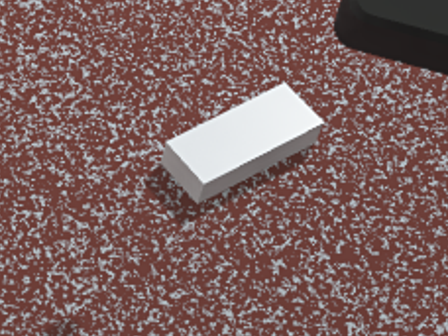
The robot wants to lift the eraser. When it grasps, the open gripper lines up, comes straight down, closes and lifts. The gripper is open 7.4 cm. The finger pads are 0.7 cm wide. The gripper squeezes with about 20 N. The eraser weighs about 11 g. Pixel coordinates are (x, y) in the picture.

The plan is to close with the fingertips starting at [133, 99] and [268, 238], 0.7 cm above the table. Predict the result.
It's held firmly, and lifts cleanly.
